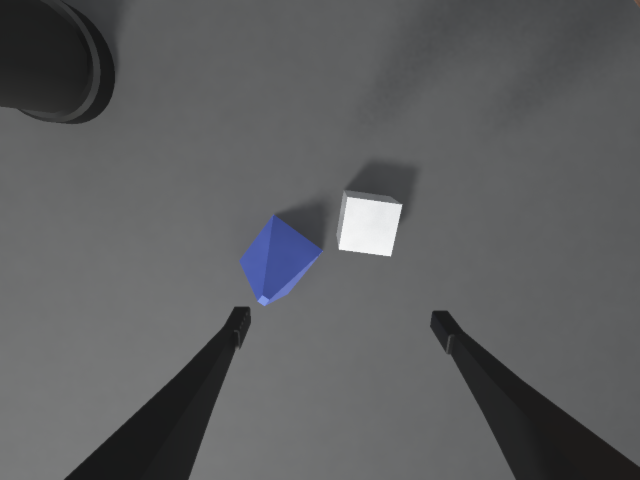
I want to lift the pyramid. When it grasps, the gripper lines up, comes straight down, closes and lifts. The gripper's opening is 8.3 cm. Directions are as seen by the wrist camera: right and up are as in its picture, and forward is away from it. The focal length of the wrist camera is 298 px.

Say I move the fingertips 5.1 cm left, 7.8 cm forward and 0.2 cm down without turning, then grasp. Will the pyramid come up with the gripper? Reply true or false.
true
